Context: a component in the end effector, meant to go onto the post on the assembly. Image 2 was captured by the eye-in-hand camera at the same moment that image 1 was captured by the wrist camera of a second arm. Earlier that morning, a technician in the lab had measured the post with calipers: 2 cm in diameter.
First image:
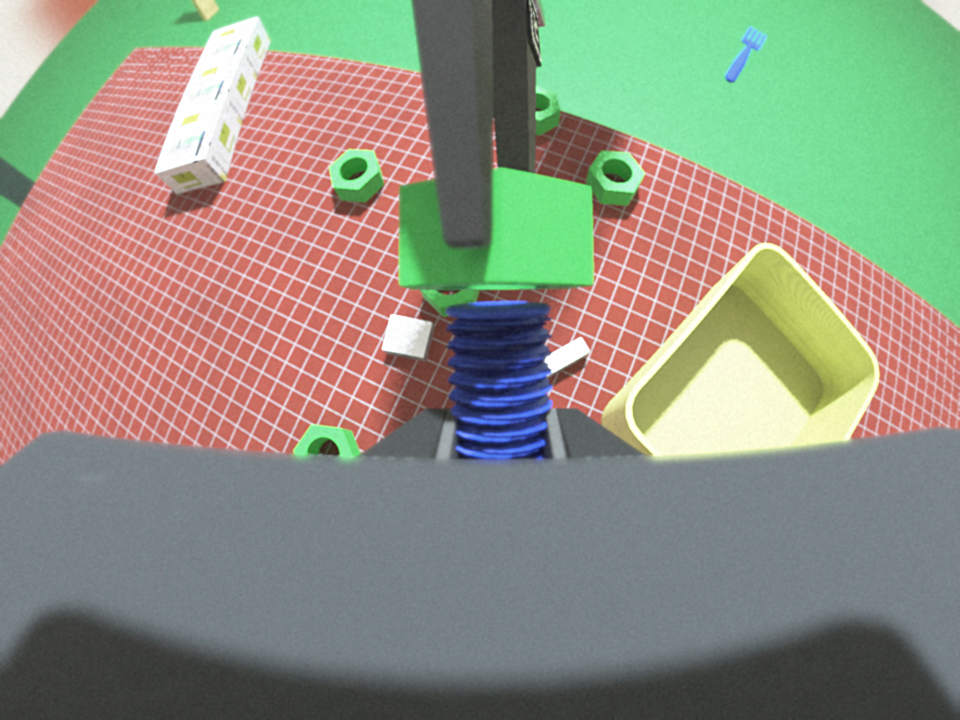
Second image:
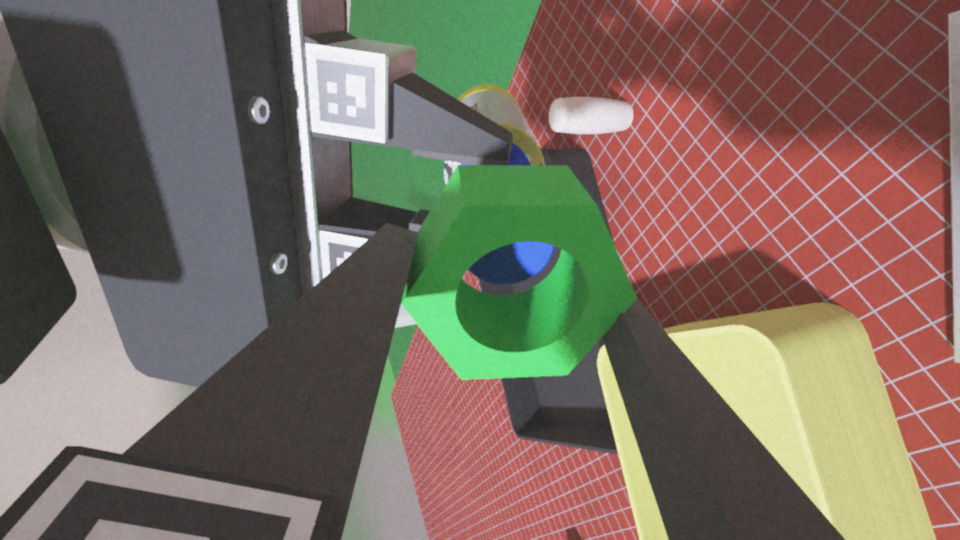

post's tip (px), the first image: (498, 304)
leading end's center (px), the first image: (494, 287)
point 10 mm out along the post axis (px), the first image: (496, 250)
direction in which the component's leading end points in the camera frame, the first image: [0.01, 0.99, 0.12]
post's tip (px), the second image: (506, 243)
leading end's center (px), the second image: (506, 248)
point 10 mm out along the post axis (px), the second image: (510, 269)
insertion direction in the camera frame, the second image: [-0.03, -0.51, 0.86]
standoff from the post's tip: 0.32 cm
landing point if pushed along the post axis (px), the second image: (505, 240)
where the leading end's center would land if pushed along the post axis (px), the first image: (494, 305)
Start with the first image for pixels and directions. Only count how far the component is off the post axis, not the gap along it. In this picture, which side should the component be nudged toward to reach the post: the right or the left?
It should be nudged toward the right.
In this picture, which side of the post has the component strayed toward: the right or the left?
It has strayed toward the left.
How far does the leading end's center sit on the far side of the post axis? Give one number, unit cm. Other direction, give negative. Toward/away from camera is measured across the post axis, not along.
-0.02
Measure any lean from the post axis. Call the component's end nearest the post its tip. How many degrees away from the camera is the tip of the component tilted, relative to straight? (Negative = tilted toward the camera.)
-4°
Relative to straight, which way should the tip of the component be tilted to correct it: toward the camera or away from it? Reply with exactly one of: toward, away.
away
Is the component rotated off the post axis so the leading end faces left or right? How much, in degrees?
left, 1 degree
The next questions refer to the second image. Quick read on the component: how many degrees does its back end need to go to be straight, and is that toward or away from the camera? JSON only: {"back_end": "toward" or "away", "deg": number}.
{"back_end": "toward", "deg": 2}
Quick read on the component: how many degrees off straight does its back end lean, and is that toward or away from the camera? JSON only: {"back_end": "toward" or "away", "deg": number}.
{"back_end": "away", "deg": 2}
